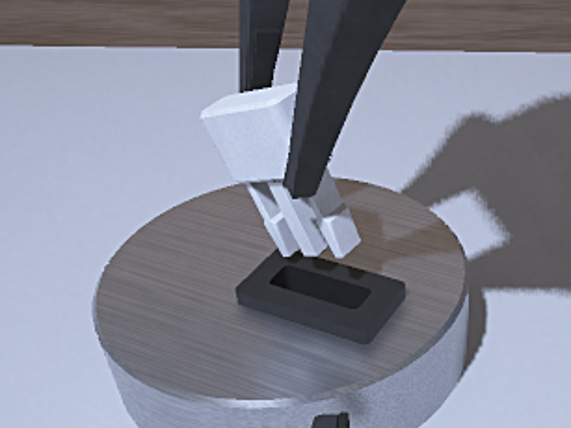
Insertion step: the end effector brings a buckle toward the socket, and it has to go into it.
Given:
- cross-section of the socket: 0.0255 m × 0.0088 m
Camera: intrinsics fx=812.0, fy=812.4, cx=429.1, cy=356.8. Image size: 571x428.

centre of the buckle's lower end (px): [321, 248]
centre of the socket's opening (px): [320, 286]
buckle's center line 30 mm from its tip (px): [266, 137]
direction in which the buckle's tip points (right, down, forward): [0.35, 0.78, 0.52]
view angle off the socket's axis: 52°
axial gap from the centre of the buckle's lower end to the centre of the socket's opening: 7.1 mm
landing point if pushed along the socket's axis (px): [324, 272]
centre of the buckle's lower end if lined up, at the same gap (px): [317, 263]
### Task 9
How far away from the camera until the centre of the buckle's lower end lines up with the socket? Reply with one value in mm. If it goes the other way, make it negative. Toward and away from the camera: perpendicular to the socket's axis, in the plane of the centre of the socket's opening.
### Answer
-5.8
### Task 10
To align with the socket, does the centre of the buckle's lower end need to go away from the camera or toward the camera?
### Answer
toward
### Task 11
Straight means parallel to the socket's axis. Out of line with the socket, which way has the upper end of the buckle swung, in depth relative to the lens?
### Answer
Away from the lens
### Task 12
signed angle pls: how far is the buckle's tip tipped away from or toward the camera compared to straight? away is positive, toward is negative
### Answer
-13°
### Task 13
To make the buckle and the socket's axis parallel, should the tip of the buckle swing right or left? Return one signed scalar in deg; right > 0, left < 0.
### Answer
-18
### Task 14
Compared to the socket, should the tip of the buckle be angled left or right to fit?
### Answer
Left.
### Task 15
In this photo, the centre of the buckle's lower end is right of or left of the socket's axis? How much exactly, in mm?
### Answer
right, 1.4 mm
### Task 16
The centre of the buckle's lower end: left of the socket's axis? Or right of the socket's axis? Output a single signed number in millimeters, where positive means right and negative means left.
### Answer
+1.4
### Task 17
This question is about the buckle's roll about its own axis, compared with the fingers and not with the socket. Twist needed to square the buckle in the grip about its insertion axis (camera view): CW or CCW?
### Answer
CW
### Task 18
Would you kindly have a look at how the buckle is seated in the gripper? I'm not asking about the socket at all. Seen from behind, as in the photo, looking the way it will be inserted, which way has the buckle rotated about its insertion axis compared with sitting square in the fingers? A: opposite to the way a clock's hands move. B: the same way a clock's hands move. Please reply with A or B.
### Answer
A
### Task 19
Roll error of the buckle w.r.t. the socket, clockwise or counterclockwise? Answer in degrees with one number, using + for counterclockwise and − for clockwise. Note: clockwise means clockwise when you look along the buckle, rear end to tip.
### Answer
-9
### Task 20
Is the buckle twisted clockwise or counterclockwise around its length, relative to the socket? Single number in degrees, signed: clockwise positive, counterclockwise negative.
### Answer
+9
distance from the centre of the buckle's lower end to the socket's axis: 6.0 mm
